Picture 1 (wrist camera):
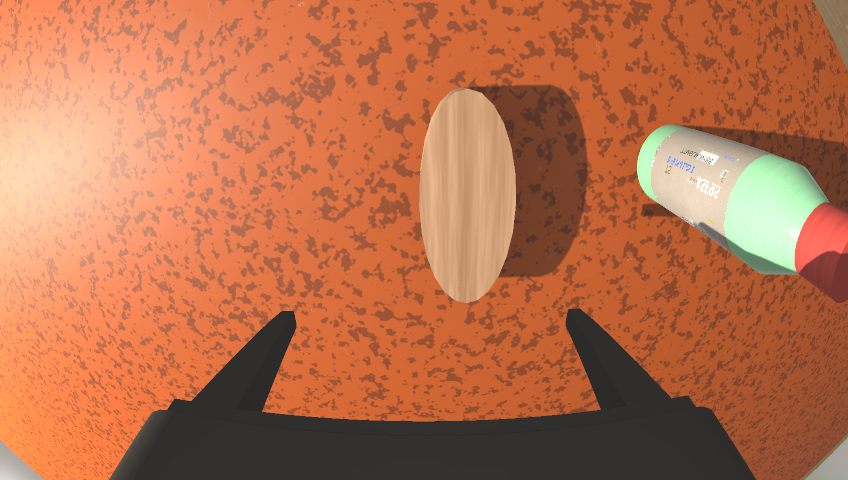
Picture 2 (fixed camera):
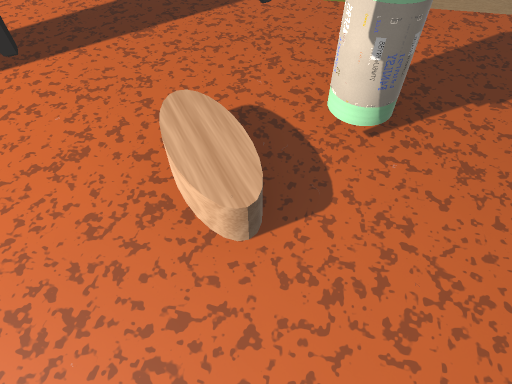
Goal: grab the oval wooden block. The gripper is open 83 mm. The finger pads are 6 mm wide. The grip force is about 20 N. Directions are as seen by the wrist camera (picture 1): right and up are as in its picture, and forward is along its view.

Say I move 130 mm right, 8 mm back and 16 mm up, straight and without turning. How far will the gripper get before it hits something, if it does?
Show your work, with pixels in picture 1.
Path of the gripper's tip: (431, 320) to (778, 260)
Height above the table: 96 mm to 96 mm
After 82 mm, a finger hits the bottle at (771, 270).
Answer: About 82 mm

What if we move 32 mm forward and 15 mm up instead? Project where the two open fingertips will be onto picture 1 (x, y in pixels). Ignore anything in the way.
(320, 263) and (538, 261)

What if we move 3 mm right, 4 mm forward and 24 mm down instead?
(313, 388) and (566, 385)

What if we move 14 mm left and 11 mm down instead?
(257, 349) and (523, 353)

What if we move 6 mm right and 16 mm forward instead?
(327, 310) and (567, 307)

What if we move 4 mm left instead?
(282, 317) and (553, 316)

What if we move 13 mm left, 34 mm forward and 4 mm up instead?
(291, 290) and (505, 290)

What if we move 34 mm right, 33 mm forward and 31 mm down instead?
(409, 379) and (609, 369)
